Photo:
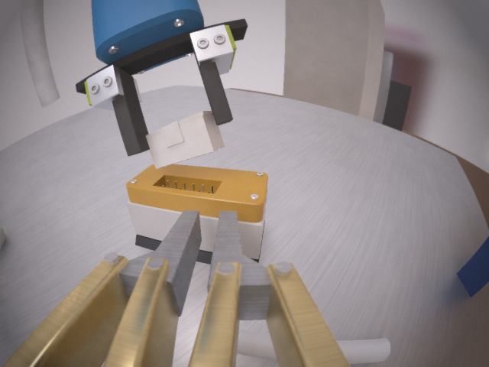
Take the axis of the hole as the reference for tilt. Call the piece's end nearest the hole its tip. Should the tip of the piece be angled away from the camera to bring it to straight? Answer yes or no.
yes
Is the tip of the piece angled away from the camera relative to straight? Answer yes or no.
no
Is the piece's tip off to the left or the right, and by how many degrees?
The right, 13.9°
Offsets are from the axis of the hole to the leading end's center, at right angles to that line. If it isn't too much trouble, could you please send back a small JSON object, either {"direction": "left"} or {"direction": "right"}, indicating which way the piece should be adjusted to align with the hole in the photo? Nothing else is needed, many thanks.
{"direction": "left"}
